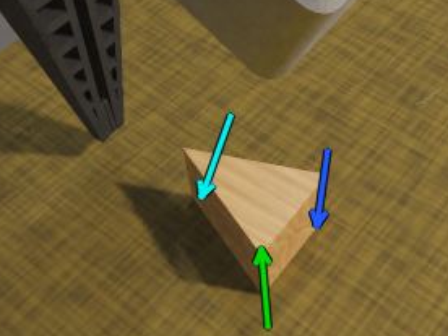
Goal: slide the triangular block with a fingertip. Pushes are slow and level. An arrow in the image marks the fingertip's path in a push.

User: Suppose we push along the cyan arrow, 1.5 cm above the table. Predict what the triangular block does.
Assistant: It slides, and turns counterclockwise by about 35° (seen from above).
